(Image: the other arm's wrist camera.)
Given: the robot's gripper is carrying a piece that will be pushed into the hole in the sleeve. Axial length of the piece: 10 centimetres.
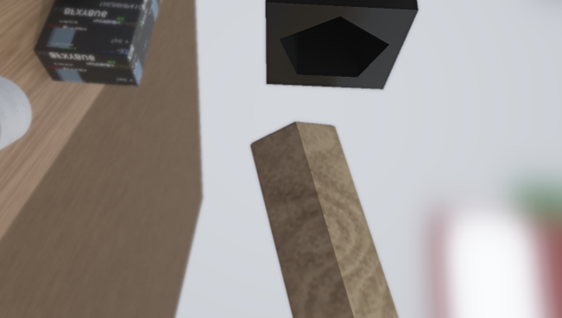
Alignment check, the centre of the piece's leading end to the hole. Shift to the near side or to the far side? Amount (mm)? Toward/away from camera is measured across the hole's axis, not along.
26.8 mm to the near side
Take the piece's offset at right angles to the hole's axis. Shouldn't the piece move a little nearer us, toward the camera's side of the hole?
Yes
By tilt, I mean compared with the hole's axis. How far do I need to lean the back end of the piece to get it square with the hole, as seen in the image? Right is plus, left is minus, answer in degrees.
-16°
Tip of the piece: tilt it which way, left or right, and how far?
16° to the right
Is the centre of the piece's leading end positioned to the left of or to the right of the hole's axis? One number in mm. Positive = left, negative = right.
9.0
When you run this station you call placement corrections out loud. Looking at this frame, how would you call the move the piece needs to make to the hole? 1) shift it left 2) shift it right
2
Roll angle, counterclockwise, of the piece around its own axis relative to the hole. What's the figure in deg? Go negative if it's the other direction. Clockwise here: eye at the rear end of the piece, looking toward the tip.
-2
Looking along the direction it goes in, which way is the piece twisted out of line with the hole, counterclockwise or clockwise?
It's twisted 2° clockwise out of line.
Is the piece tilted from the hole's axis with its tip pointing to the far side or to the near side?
Near side
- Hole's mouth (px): (332, 52)
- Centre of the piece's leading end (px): (291, 138)
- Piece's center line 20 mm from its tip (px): (314, 216)
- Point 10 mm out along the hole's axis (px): (333, 95)
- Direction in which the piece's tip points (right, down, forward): [-0.27, -0.88, 0.39]
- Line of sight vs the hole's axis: 55°
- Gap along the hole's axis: 7.2 mm
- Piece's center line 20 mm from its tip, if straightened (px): (289, 218)
